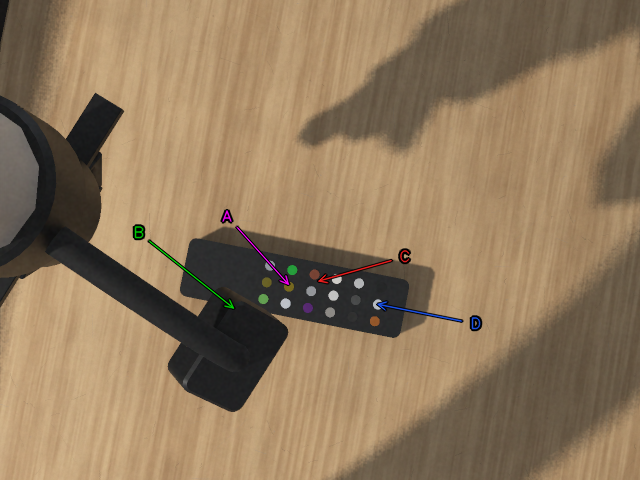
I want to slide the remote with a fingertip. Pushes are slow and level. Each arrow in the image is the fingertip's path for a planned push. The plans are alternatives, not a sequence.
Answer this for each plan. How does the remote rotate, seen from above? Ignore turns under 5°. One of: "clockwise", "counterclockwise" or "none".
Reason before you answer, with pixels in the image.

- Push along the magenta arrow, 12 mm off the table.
Center of mass: (294, 287)
Path: (237, 227) to (288, 284)
Looking along the push, its line passes 2 mm right of the center of mass.
The fingertip meets that side 53° from head-on, so it slides along it, and the force ends up right of the center of mass.
That turns it counterclockwise.
Answer: counterclockwise

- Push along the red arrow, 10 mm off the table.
Center of mass: (294, 287)
Path: (391, 260) to (319, 280)
The line of the push goes through the center of mass.
The fingertip meets that side 63° from head-on, so it slides along it, and the force ends up left of the center of mass.
That turns it clockwise.
Answer: clockwise
